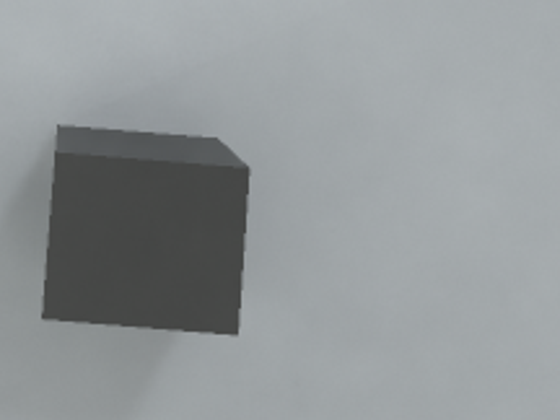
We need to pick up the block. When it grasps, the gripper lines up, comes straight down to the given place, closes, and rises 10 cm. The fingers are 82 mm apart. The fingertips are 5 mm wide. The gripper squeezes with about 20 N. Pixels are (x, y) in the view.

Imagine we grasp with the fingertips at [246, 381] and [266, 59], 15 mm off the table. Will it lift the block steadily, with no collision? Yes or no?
No
